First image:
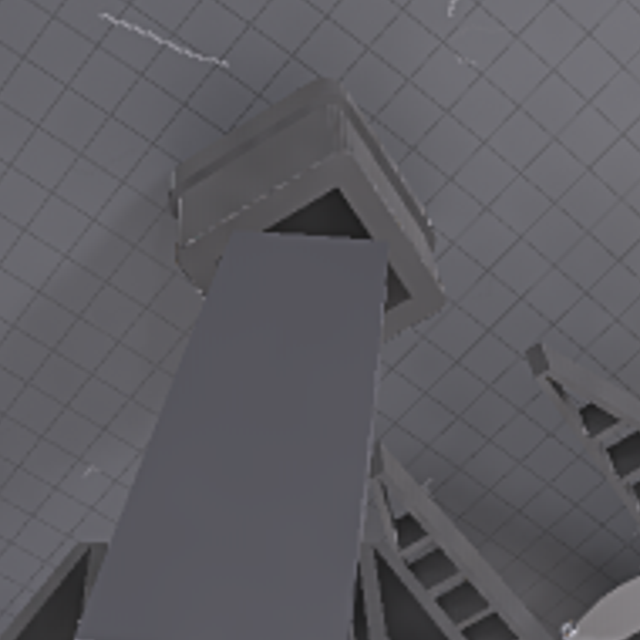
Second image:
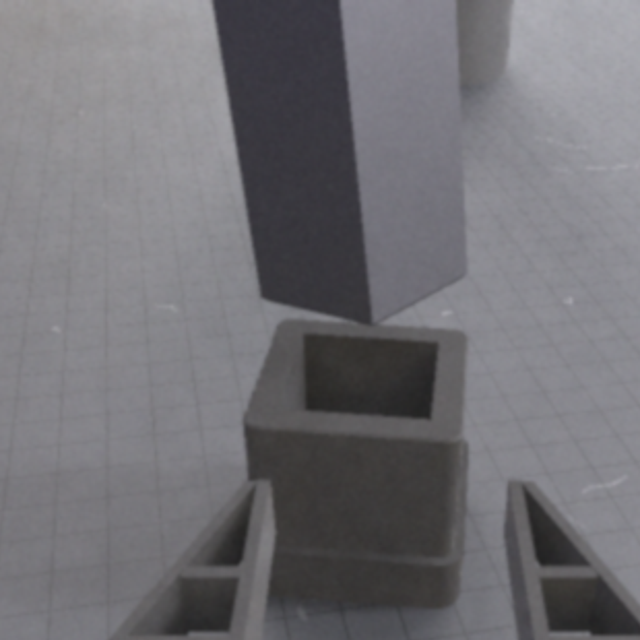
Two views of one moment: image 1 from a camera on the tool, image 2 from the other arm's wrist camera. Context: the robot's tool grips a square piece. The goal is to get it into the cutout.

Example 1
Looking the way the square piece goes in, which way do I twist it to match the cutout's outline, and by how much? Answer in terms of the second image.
Counterclockwise, 34°
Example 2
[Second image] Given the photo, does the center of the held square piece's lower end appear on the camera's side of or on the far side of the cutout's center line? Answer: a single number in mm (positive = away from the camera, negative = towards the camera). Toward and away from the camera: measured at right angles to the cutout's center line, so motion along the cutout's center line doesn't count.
3.4
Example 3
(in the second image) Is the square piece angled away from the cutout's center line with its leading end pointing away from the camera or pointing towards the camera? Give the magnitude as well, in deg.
Towards, 7°
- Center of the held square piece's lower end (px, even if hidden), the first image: [308, 303]
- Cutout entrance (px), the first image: [313, 279]
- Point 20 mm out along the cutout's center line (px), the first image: [322, 333]
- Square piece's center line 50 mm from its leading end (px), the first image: [271, 468]
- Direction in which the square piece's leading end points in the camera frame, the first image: [0.15, -0.61, 0.78]
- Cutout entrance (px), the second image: [363, 373]
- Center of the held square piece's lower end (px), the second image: [365, 290]
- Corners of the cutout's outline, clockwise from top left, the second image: [303, 332], [439, 342], [431, 419], [278, 409]
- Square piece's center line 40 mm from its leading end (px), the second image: [338, 32]
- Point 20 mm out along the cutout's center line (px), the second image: [364, 269]
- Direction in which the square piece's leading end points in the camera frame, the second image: [0.09, 0.84, 0.53]
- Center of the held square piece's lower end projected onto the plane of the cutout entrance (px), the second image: [364, 363]
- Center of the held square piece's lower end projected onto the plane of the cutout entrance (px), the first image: [302, 265]
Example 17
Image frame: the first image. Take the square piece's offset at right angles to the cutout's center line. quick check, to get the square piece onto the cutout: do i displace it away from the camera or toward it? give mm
away from the camera, 3.0 mm
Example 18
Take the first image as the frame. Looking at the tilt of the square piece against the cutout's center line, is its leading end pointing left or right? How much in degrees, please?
Right, 9°
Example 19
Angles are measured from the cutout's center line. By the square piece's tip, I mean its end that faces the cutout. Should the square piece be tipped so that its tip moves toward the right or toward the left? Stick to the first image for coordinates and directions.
Its tip should move toward the left.
